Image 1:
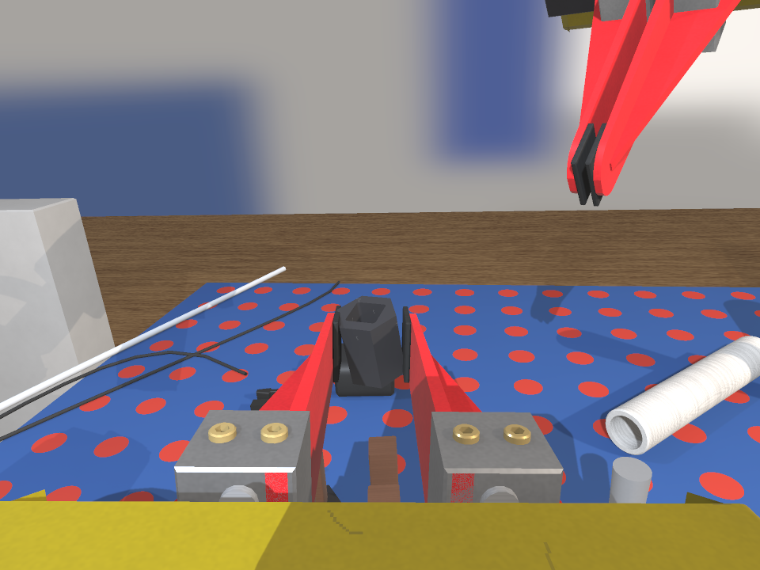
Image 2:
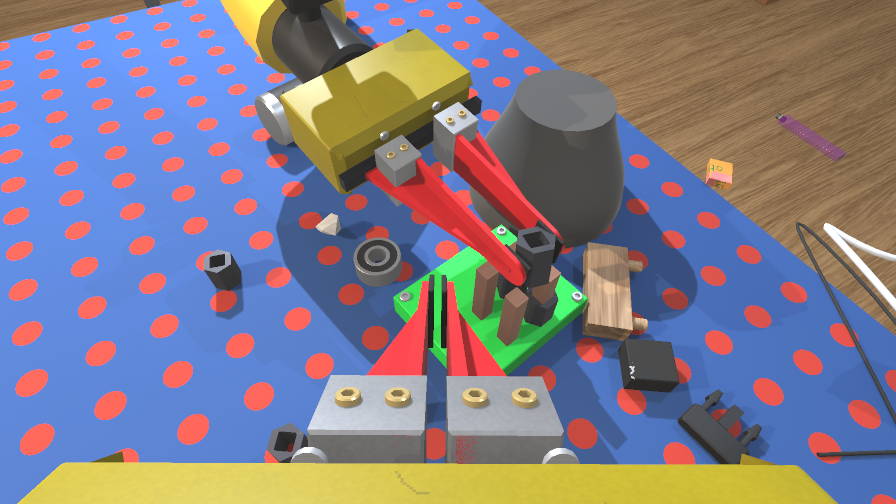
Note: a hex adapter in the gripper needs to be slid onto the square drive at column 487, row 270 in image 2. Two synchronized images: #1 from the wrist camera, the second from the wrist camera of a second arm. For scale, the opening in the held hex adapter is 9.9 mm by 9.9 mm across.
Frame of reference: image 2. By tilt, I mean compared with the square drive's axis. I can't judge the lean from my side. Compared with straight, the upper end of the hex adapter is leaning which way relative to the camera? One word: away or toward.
away

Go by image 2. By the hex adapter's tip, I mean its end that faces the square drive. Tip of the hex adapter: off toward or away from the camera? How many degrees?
Toward, 11°

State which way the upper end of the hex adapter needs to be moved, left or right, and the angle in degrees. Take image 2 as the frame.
Right, 4 degrees

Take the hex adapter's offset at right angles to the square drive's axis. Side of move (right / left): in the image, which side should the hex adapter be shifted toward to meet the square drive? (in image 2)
Left

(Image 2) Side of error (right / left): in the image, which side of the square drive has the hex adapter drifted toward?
Right

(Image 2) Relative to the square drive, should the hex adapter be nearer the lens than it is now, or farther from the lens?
Farther

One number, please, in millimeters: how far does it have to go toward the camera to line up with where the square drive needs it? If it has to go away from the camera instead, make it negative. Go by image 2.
-16.3 mm

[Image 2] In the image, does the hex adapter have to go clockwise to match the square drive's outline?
No.

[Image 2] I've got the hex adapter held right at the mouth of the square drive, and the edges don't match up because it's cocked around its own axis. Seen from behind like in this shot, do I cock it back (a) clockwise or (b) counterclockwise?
b

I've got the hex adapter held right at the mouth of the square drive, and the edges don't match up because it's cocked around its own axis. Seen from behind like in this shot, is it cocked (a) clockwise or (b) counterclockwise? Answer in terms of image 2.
a
